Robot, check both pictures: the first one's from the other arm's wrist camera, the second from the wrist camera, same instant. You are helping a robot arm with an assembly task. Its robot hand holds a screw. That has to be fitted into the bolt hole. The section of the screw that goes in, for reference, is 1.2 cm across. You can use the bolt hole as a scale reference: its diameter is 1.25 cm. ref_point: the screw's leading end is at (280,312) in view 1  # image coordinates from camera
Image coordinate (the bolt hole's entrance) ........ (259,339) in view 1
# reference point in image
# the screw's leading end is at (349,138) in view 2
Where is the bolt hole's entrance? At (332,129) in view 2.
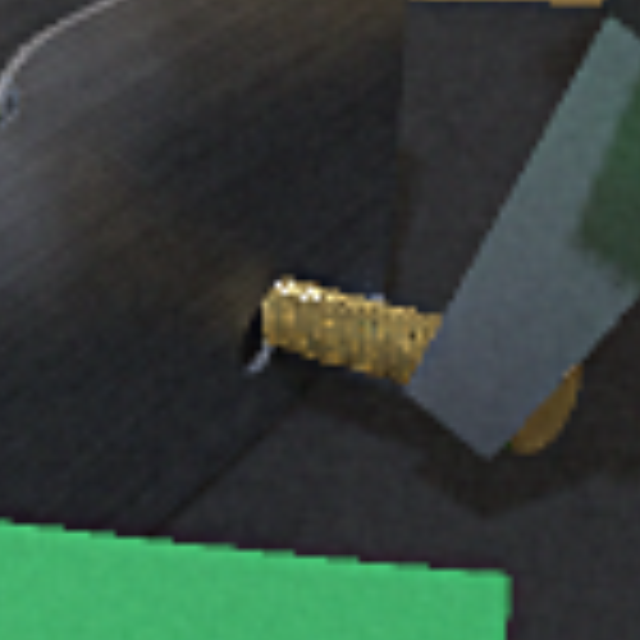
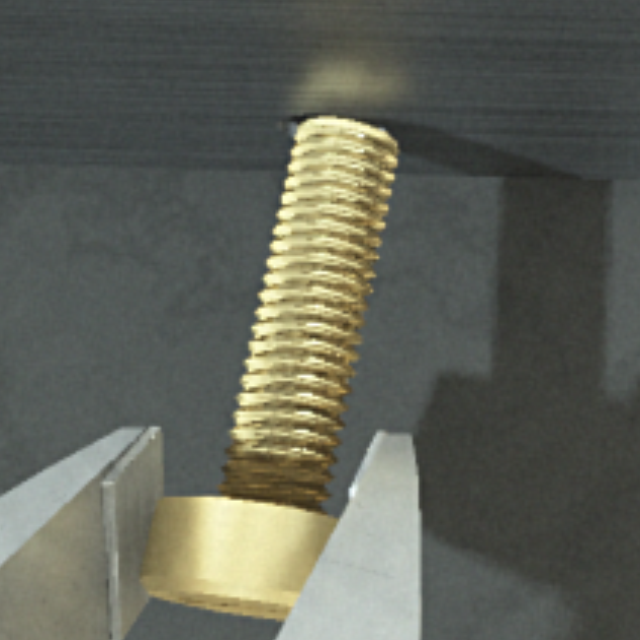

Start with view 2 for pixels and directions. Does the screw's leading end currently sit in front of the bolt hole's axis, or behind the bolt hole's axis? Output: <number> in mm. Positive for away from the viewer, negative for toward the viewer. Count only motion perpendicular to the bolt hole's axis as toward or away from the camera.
-5.2

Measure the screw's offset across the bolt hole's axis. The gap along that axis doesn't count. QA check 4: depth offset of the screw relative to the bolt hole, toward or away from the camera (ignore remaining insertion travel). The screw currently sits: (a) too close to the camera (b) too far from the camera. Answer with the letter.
a

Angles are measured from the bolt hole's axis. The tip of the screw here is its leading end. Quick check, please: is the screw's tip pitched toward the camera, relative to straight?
No

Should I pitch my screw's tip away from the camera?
No.

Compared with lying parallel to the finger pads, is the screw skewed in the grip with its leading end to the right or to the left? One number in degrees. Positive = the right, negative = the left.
6
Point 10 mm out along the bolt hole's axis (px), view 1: (310,357)
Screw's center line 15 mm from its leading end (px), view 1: (352,332)
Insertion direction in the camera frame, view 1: [-0.83, -0.23, 0.50]
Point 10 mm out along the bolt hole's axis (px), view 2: (326,213)
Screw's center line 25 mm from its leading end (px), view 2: (304,348)
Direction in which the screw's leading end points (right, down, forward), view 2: [0.12, -0.93, 0.34]
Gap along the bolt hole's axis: 2.2 mm
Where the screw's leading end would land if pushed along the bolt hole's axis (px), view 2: (350,119)
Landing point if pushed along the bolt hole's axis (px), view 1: (269,308)

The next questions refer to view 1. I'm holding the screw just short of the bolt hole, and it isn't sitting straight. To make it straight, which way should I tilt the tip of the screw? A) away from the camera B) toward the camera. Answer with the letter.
B
